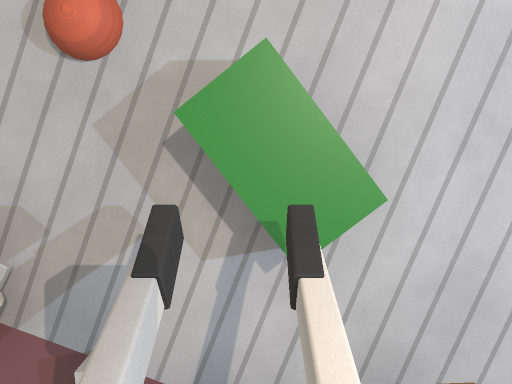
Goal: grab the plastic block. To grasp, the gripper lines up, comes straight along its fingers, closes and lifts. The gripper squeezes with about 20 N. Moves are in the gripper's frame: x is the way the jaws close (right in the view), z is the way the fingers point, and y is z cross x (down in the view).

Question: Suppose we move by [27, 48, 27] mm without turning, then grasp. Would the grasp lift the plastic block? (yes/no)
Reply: no
